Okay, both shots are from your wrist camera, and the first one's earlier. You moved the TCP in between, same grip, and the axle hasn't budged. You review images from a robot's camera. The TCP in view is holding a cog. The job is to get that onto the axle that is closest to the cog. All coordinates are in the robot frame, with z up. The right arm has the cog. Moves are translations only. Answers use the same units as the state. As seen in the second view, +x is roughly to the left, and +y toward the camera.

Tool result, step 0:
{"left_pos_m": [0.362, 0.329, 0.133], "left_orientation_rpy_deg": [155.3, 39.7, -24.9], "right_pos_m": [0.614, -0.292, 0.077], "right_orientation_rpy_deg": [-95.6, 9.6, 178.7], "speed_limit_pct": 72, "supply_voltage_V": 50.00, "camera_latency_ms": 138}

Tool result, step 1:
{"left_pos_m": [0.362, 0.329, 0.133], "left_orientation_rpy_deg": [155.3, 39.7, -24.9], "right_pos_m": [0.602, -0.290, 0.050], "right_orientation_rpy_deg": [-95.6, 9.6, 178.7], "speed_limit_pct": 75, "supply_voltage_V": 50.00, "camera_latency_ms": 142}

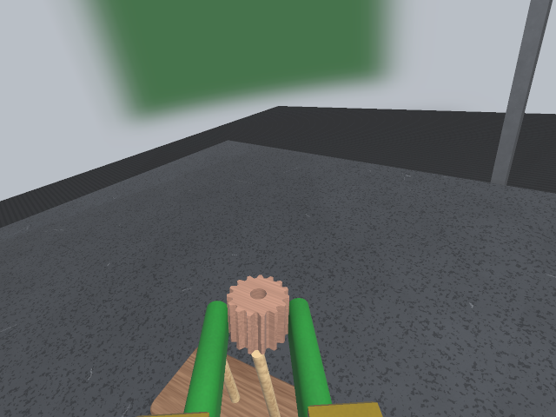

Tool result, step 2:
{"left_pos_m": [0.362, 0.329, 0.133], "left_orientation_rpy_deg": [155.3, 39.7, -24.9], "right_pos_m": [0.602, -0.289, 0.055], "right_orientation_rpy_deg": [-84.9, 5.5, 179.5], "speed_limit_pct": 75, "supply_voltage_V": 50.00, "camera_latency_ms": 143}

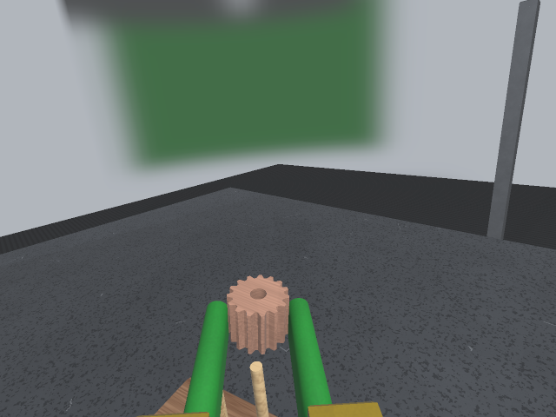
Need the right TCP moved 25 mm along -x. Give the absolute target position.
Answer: [0.577, -0.289, 0.055]
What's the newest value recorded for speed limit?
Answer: 75%
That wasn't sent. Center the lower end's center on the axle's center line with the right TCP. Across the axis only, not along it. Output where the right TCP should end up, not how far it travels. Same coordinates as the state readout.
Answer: [0.605, -0.289, 0.055]
